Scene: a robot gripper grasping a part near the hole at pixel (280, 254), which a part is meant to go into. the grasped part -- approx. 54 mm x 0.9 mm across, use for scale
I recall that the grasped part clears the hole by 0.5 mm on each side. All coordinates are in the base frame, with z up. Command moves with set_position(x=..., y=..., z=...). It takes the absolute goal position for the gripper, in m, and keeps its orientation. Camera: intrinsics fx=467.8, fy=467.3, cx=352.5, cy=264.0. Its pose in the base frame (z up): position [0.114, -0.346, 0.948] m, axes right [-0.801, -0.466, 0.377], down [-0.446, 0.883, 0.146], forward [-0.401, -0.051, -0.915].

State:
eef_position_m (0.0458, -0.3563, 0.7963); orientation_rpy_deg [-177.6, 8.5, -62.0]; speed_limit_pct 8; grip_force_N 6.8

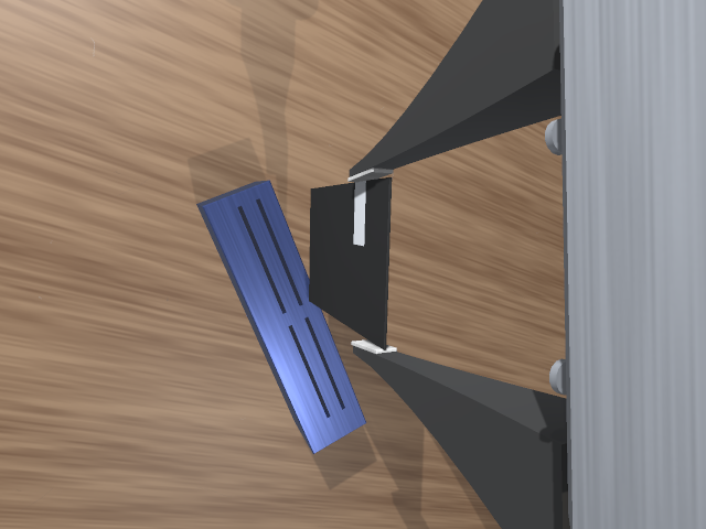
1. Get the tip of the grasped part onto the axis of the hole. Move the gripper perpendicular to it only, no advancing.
set_position(x=0.0566, y=-0.3459, z=0.7963)
